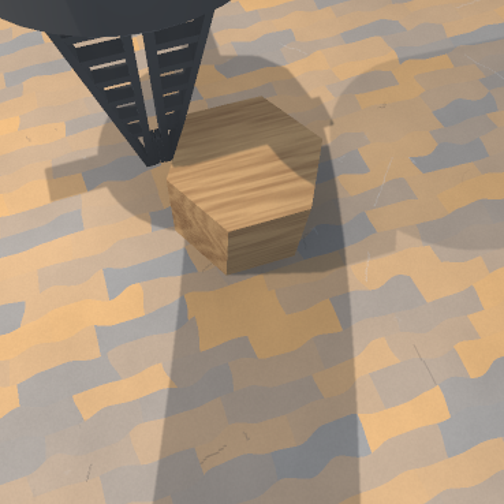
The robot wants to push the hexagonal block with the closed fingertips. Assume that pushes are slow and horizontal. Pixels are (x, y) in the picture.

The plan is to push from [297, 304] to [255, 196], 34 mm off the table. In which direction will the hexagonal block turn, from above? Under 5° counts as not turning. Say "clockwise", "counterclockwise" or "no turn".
no turn
